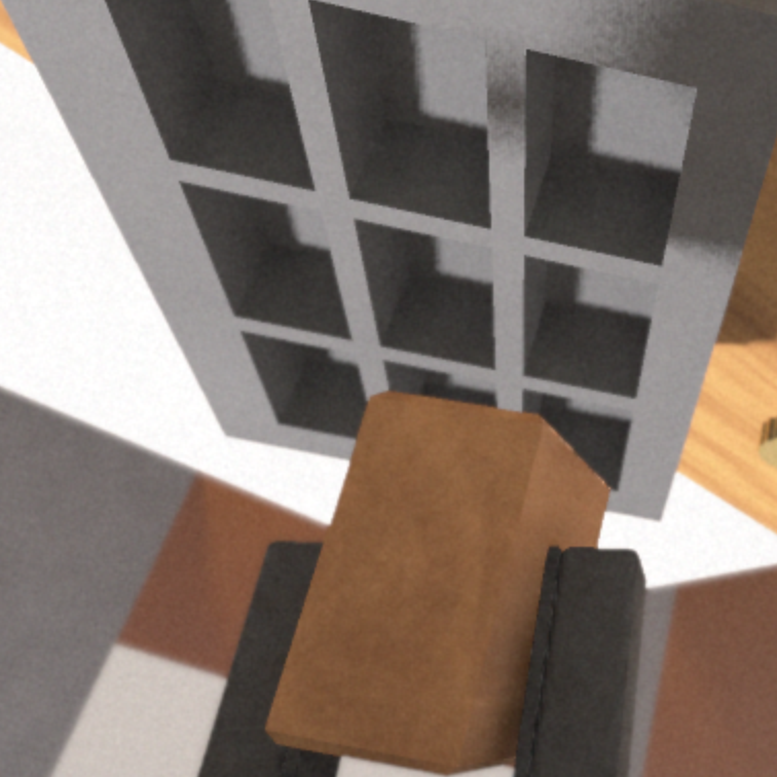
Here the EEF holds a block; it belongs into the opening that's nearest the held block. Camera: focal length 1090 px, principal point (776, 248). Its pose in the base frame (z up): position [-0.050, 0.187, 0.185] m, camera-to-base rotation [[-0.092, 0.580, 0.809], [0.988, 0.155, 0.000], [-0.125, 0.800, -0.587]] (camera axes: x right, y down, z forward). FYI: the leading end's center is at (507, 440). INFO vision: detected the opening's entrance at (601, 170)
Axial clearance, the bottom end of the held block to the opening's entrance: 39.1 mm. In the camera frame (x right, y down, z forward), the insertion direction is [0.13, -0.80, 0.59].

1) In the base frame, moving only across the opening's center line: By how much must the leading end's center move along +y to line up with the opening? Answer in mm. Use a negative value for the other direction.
2.0
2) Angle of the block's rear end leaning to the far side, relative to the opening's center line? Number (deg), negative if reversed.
13.9
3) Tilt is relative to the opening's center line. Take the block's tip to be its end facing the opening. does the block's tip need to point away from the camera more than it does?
yes
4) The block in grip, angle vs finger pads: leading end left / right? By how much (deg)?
right, 8.3 degrees
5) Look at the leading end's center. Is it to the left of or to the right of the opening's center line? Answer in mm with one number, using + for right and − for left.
-1.6
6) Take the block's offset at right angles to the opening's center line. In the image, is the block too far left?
Yes
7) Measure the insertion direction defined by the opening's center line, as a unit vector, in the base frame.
[0.00, 0.00, -1.00]
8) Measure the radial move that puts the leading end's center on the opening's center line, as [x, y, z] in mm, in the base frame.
[-1.5, 2.0, 0.0]
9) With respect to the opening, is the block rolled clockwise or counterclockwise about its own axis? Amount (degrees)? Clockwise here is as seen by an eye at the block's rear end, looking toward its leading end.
counterclockwise, 11.4 degrees
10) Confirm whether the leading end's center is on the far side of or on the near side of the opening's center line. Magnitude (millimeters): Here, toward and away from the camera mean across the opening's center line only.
far side, 1.9 mm
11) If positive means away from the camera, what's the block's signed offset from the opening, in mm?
+1.9 mm
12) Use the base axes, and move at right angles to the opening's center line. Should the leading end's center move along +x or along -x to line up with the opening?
-x
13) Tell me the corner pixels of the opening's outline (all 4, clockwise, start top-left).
(525, 48), (697, 88), (662, 266), (524, 236)
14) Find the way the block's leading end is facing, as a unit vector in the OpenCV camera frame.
[0.17, -0.91, 0.37]
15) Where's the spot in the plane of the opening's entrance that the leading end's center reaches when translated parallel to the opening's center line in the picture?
(587, 174)
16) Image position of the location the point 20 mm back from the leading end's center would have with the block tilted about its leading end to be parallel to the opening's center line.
(454, 619)
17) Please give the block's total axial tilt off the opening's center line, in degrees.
14.0 degrees
